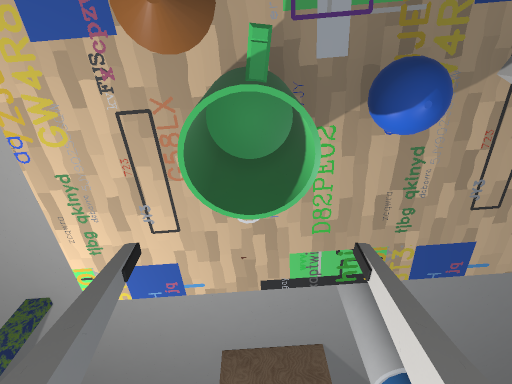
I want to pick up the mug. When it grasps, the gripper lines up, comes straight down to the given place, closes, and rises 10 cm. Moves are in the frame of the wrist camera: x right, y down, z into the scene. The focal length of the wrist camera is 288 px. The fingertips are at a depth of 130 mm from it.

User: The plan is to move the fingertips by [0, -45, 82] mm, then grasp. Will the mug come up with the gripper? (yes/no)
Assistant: yes
